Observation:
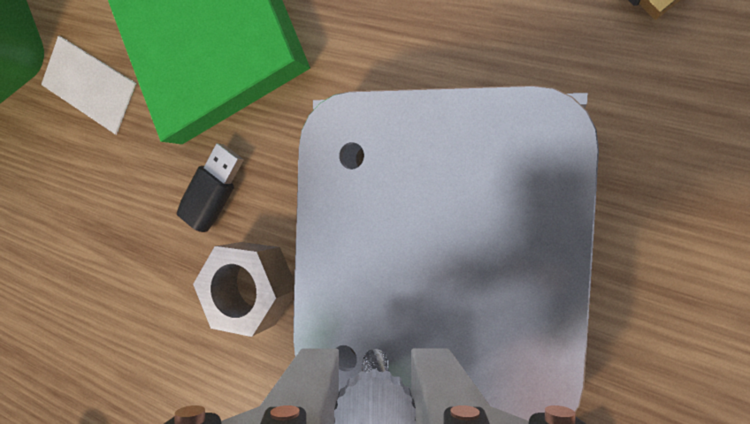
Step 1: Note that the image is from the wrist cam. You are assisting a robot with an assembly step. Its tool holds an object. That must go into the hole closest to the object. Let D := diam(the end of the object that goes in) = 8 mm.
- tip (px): (375, 360)
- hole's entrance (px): (344, 358)
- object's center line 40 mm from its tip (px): (375, 413)
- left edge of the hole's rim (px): (332, 356)
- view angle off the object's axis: 17°
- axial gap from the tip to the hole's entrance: 1 mm
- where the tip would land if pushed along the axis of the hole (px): (376, 359)
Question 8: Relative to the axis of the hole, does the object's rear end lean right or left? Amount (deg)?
right, 20°
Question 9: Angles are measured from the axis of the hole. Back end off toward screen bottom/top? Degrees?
Toward screen top, 2°
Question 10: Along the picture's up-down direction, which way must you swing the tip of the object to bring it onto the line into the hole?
Upward
